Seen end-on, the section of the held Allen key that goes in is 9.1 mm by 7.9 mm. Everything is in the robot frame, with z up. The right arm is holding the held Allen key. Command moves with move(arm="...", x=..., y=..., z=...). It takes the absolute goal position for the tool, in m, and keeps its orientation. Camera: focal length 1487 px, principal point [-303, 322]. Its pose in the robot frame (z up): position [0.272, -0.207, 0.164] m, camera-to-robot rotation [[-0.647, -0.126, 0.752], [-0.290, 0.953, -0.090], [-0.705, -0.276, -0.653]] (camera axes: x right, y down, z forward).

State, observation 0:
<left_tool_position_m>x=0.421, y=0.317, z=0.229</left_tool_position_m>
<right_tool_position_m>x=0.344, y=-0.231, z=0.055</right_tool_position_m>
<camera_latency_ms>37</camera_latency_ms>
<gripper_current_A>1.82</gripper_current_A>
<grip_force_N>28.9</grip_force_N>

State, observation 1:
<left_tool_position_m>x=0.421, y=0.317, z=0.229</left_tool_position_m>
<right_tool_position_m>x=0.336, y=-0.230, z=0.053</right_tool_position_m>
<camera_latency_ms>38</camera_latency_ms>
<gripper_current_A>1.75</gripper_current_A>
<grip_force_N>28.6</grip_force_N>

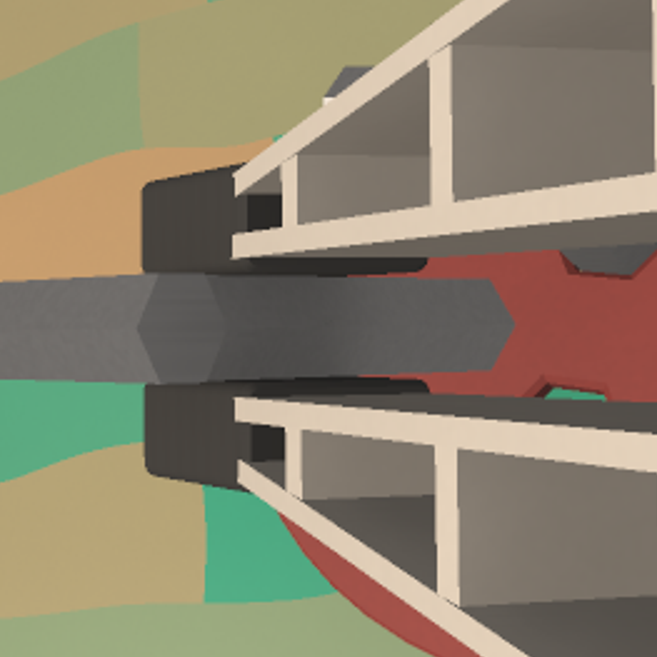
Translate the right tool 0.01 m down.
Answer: move(arm="right", x=0.336, y=-0.230, z=0.043)
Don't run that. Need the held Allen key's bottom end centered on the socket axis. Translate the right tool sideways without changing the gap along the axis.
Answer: move(arm="right", x=0.334, y=-0.226, z=0.053)
